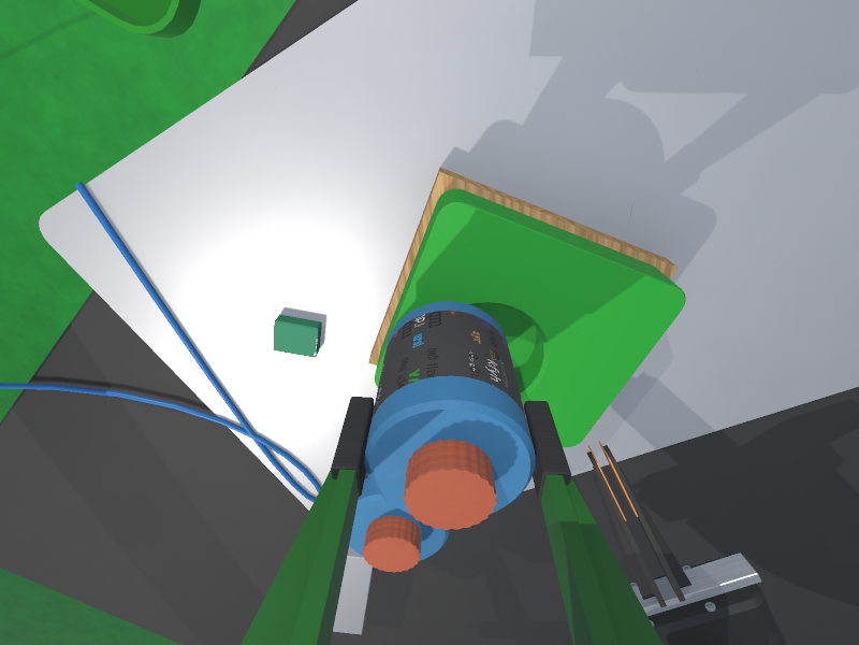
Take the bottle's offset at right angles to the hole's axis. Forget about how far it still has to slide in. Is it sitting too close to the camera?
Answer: Yes

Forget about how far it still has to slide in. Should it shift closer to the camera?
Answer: No

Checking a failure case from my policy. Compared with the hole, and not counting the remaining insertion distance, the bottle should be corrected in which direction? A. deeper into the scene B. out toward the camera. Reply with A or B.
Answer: A

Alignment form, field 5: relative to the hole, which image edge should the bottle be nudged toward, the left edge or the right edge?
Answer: Right edge
